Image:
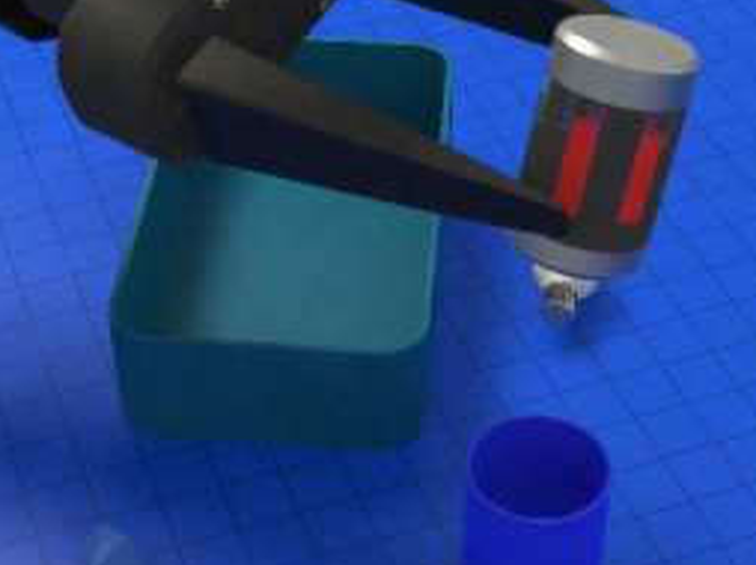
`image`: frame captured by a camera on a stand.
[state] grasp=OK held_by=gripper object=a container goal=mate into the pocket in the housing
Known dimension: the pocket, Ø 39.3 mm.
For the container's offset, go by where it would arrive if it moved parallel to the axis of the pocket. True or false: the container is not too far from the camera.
False
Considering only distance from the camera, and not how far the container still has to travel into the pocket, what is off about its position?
It is too far from the camera
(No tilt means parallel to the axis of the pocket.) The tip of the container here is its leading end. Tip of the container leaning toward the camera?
Yes
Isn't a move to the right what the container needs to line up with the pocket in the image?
No
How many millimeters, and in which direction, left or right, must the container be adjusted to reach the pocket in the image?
3 mm, left
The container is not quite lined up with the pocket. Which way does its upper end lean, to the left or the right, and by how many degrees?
To the right, 9°
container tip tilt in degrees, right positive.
-9
